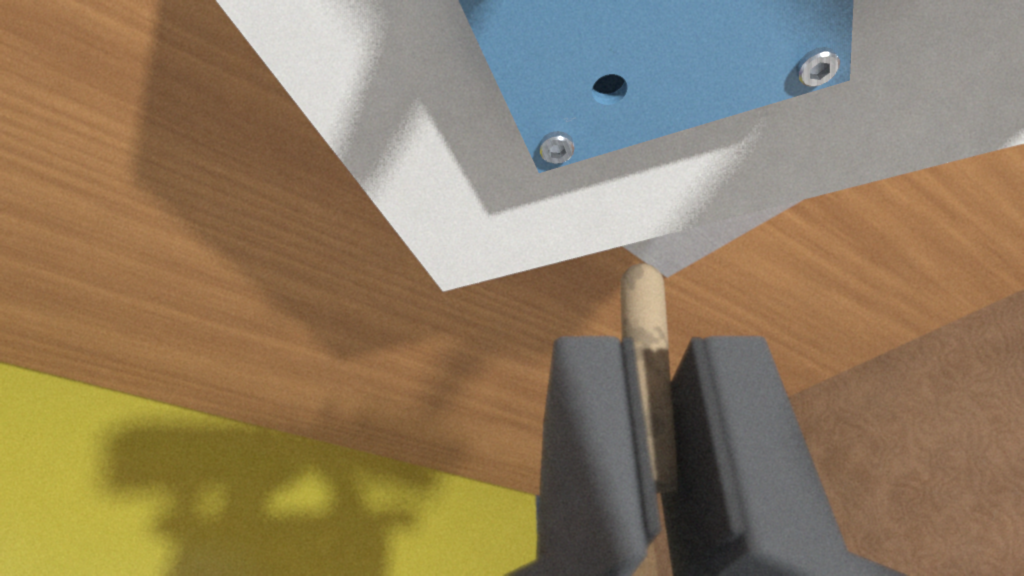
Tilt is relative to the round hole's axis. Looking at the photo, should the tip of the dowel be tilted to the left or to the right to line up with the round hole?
To the left.
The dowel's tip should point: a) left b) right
a
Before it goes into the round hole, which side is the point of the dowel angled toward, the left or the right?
It's angled toward the right.
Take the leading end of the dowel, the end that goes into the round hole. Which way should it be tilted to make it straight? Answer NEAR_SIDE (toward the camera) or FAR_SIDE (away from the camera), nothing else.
FAR_SIDE
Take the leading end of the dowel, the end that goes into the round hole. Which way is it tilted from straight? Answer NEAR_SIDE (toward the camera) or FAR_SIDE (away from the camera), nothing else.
NEAR_SIDE
